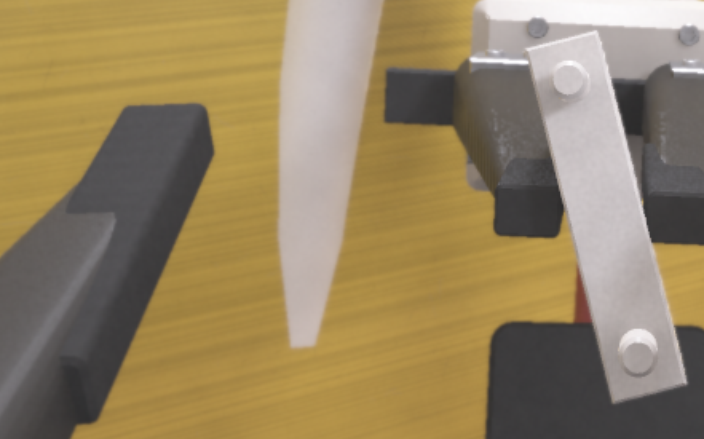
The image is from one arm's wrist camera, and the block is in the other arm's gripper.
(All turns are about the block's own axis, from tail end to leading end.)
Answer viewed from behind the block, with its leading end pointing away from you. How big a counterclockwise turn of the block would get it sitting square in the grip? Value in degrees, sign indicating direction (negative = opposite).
17
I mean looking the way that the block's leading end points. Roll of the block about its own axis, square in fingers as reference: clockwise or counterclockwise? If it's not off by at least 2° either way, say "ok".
Clockwise
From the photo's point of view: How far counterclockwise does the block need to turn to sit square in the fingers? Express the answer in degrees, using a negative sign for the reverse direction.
-17
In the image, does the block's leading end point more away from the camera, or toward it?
Toward
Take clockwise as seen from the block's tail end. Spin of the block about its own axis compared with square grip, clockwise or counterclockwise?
Clockwise
